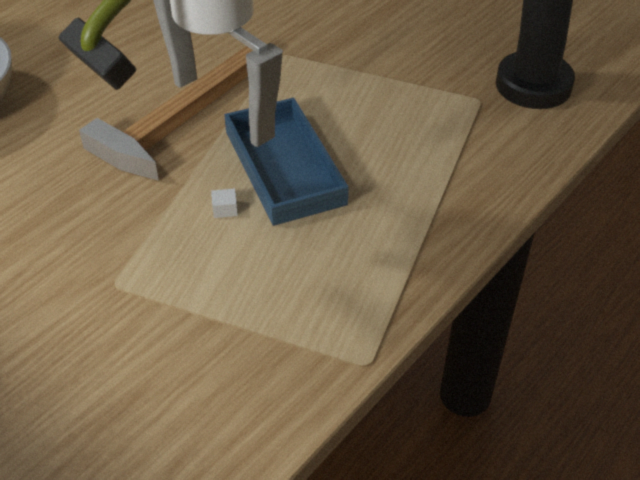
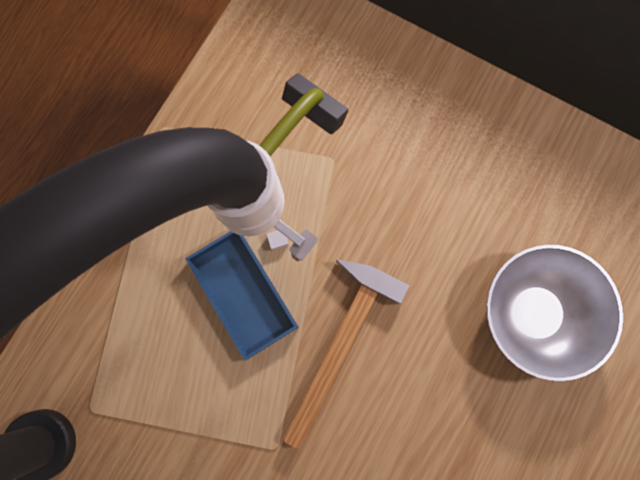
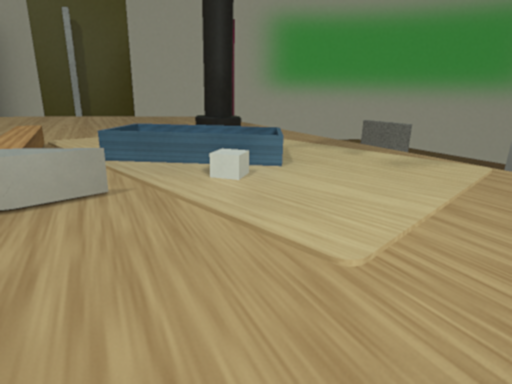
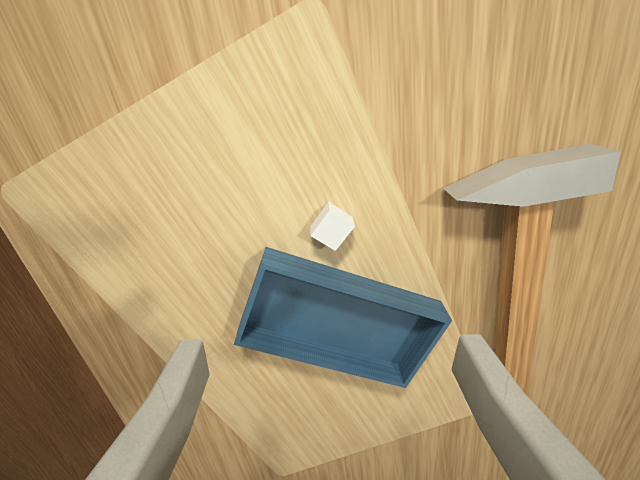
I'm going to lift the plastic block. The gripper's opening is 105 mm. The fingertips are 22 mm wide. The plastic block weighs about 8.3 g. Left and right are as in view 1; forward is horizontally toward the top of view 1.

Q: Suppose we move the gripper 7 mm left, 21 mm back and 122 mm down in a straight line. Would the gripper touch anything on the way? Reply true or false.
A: false
